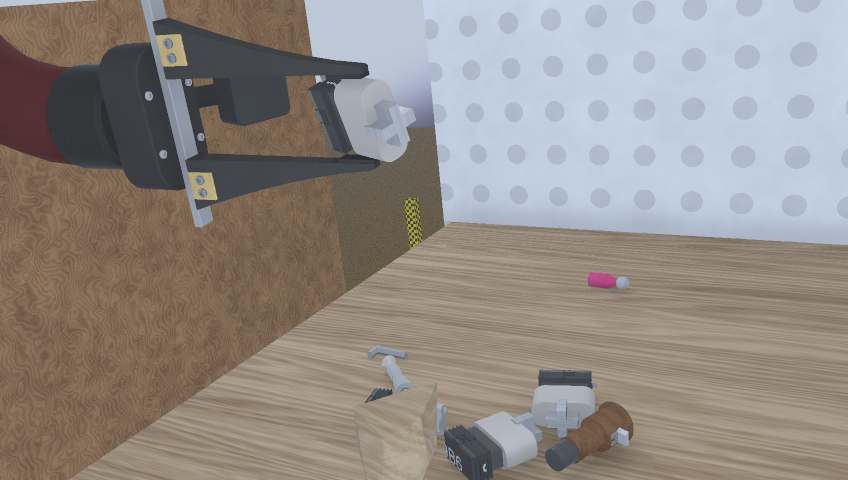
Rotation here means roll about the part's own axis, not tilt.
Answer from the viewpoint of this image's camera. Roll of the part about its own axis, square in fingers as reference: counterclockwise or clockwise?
counterclockwise
